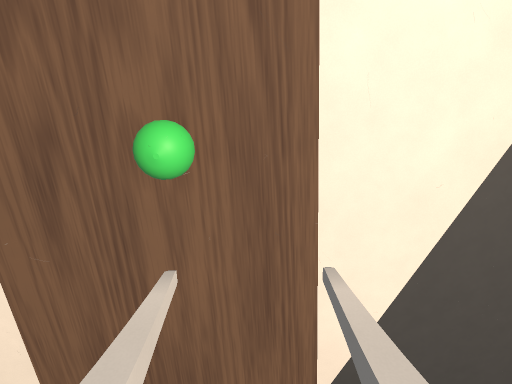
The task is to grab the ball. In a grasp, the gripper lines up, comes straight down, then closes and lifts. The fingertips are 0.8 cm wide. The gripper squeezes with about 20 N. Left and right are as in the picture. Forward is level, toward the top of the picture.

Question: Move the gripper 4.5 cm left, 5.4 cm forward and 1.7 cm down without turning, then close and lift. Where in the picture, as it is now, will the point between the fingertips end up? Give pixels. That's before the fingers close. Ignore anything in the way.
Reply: (153, 157)

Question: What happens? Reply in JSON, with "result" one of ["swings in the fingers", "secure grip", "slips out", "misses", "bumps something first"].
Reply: {"result": "misses"}

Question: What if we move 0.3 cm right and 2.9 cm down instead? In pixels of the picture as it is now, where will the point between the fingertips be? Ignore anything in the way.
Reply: (255, 245)

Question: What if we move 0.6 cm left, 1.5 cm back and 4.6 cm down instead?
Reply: (240, 253)

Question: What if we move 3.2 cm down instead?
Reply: (249, 242)

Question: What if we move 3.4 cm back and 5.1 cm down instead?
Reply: (249, 273)

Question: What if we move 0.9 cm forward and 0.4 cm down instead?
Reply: (250, 253)

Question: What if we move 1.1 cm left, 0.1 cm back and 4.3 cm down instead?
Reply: (231, 235)

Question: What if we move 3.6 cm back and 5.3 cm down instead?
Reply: (249, 274)
